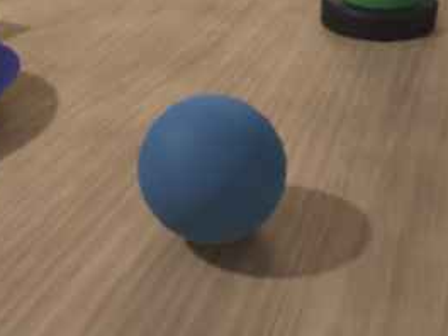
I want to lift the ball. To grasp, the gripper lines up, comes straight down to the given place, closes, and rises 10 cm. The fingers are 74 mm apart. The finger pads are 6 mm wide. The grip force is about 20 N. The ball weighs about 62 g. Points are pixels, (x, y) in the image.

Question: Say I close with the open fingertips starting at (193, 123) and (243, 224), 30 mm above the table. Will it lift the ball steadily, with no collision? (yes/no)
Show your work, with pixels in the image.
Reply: Way in: clear.
The fingers overlap it by 28 mm from their tips.
Width at the pads: 58 mm
Once gripped, the pads press on it about 10° from head-on.
Weight: about 62 g
Center of mass: (213, 169), 2 mm horizontally from the middle of where it's gripped
The pads can hold that.
Answer: yes
